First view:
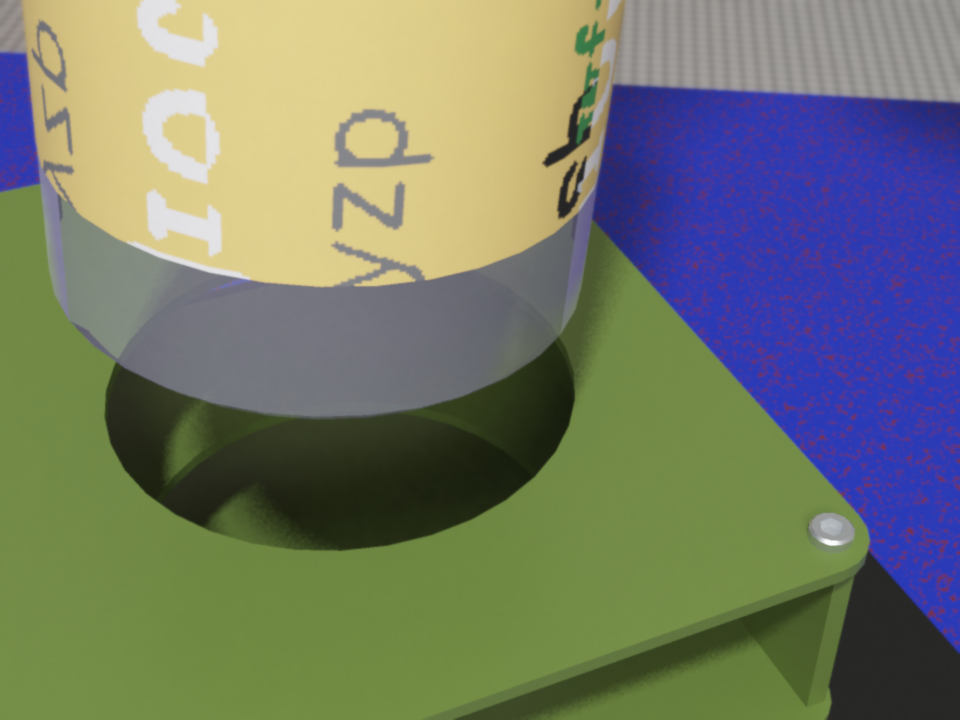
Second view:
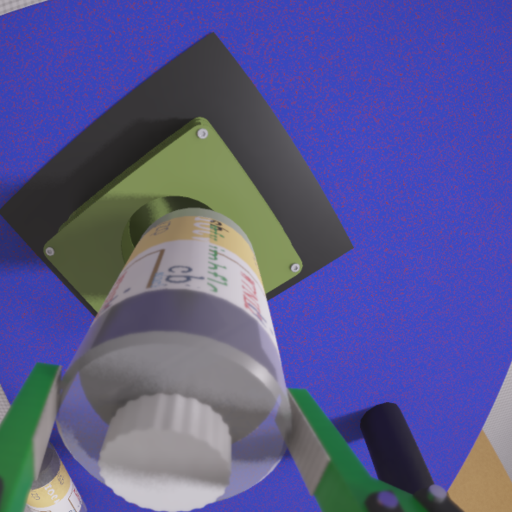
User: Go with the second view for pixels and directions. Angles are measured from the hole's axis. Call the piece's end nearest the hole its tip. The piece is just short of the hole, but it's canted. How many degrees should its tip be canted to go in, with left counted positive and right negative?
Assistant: +3°
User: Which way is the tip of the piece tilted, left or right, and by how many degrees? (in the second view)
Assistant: Right, 3 degrees
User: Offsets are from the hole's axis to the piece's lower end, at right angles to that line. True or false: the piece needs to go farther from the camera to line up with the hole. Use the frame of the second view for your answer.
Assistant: True
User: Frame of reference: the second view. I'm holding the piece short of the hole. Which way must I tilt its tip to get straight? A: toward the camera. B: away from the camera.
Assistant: A
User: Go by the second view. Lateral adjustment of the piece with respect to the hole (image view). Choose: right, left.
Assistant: Left
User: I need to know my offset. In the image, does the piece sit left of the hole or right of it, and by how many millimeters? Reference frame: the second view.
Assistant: Right of it, 11.2 mm
